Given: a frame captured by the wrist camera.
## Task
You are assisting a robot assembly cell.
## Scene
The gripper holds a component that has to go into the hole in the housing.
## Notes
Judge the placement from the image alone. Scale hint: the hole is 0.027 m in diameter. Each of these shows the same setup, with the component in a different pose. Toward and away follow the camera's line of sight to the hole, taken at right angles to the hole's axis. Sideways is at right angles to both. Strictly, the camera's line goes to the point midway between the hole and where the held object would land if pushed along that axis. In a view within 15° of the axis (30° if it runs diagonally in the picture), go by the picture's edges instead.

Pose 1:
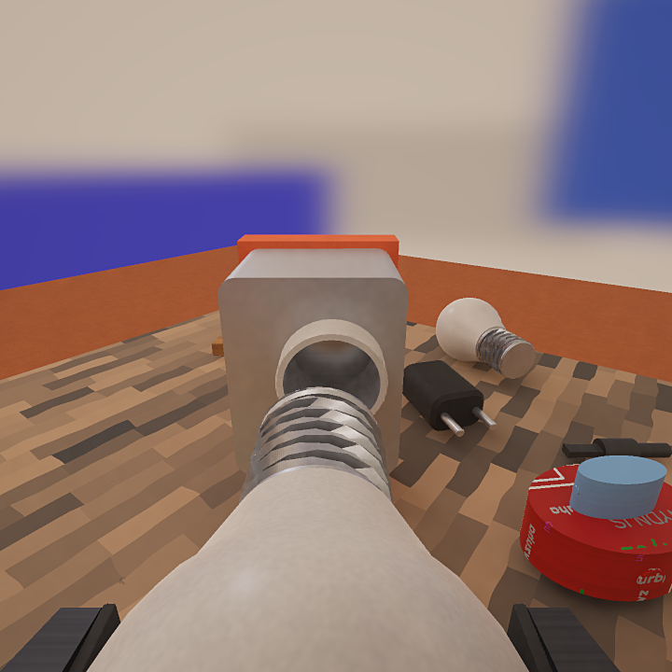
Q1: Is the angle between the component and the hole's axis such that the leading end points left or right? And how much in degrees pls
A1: 1° left

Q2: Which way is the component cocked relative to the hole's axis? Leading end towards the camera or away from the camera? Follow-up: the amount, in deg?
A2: 1° away

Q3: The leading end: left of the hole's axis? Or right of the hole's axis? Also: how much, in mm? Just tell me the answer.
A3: 2.4 mm left
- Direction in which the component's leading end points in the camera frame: [-0.02, -0.37, 0.93]

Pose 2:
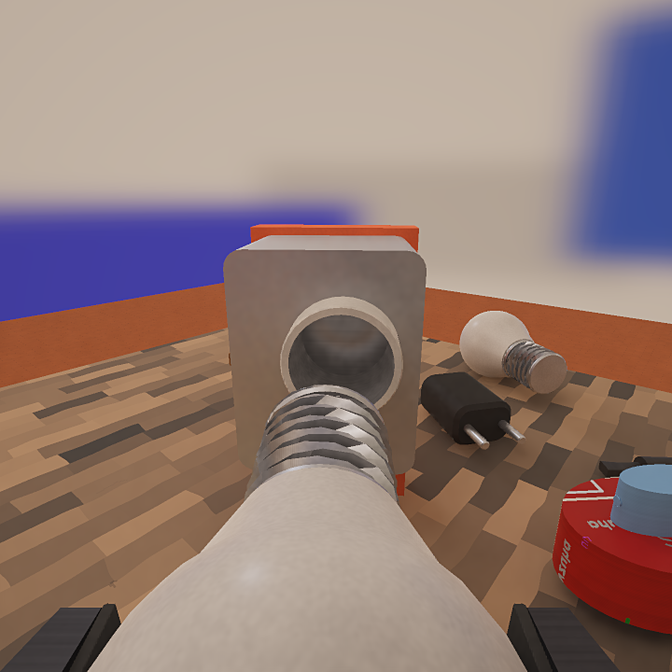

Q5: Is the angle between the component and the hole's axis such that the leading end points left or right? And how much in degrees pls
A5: 3° left

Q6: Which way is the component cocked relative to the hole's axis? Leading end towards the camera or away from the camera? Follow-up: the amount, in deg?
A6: 4° towards

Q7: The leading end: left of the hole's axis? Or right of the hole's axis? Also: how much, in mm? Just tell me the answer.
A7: 1.2 mm left
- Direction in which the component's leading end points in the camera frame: [0.00, -0.38, 0.92]

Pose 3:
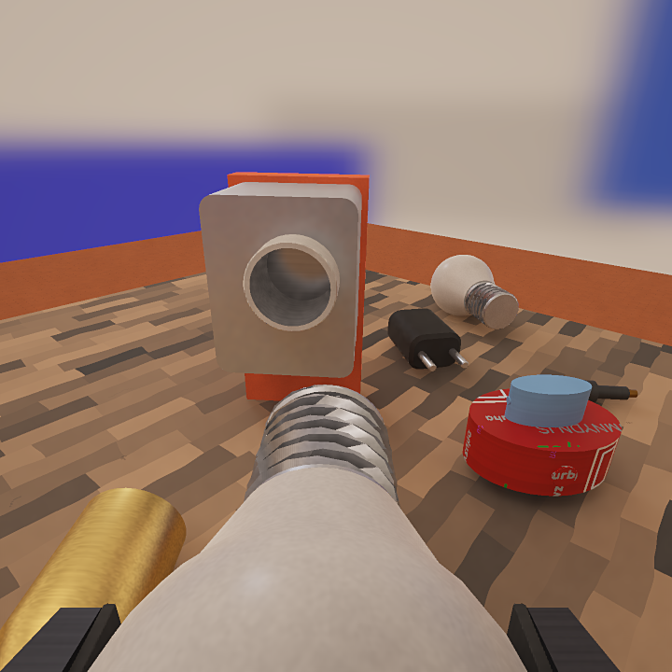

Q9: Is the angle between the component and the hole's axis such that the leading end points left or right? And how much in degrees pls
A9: 3° left

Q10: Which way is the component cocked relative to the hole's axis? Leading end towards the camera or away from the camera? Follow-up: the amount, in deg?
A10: 4° away

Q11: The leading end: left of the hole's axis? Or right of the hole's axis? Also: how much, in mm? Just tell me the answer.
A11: 20.6 mm right
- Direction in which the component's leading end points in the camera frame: [0.00, -0.38, 0.92]

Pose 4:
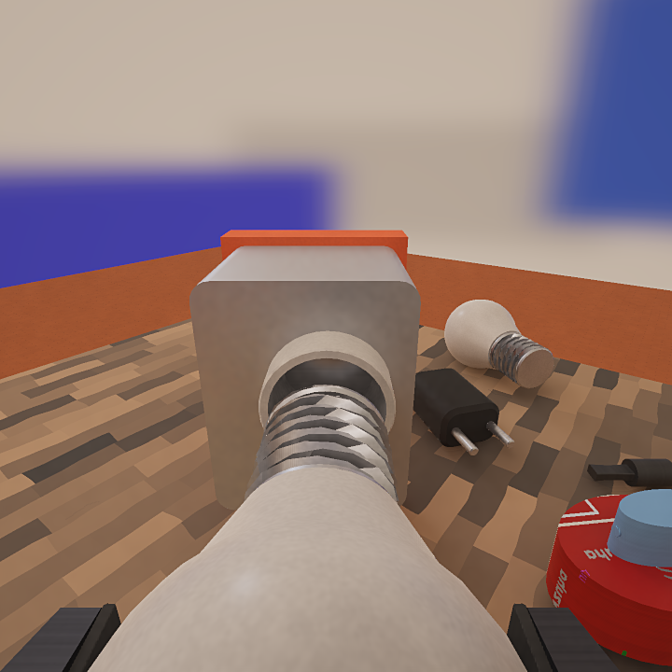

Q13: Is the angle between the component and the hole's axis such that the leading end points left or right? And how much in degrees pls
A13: 0°

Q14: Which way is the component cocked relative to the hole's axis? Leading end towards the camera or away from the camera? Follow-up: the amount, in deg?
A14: 0°

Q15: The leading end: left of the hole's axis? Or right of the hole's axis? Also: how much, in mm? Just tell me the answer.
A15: 0.0 mm
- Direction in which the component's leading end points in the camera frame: [0.00, -0.38, 0.92]

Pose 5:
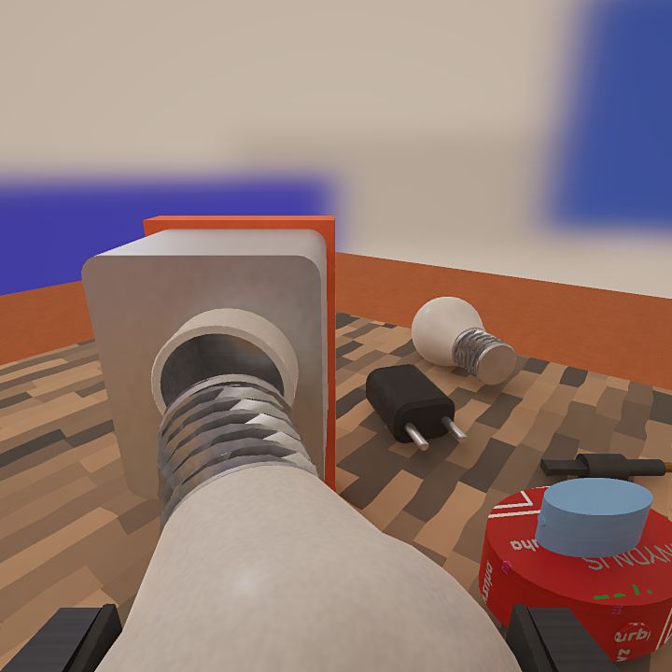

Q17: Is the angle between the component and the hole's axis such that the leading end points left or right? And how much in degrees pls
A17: 22° left

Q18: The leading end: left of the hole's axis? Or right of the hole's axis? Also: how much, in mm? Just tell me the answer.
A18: 3.9 mm right
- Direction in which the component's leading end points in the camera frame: [-0.36, -0.45, 0.82]

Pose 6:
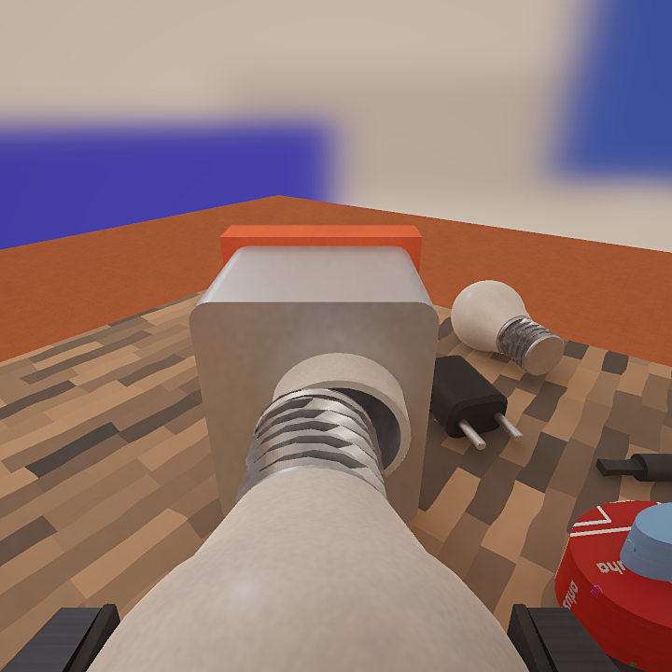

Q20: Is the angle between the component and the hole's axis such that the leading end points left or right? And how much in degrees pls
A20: 2° left

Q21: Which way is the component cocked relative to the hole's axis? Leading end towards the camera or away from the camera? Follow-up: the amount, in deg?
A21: 6° away

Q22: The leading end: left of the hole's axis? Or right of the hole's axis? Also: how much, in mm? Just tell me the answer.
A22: 4.9 mm left
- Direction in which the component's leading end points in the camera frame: [-0.04, -0.37, 0.93]

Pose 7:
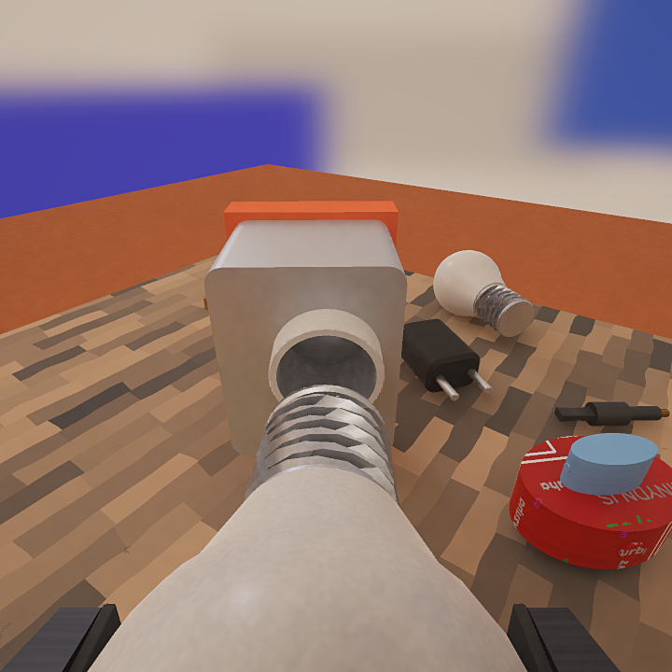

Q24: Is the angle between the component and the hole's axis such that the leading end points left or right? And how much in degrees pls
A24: 1° right

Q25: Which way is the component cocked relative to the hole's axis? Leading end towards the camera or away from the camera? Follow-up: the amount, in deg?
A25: 9° away
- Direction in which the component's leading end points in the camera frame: [0.00, -0.38, 0.92]

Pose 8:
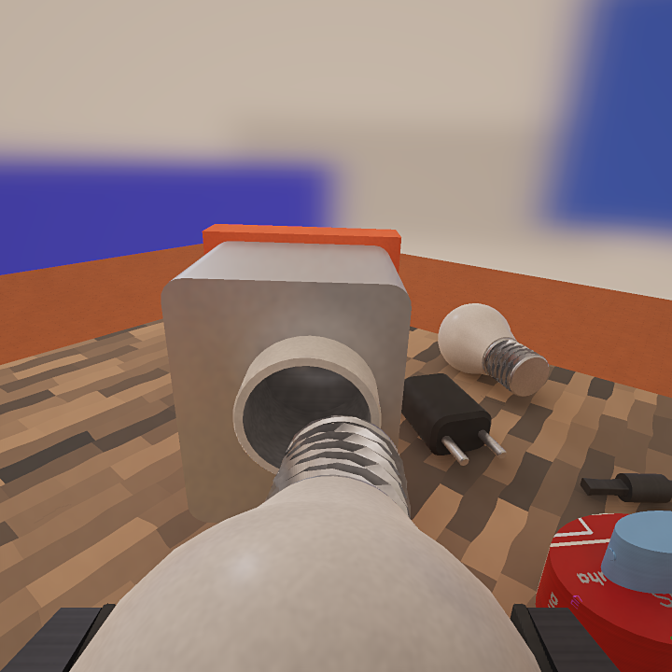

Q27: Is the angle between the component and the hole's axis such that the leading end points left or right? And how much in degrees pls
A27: 4° right

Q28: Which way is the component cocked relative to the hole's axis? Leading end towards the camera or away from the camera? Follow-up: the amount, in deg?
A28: 11° away

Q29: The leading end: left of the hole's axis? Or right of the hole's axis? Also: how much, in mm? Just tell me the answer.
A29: 8.1 mm right
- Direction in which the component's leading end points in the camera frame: [0.07, -0.20, 0.98]
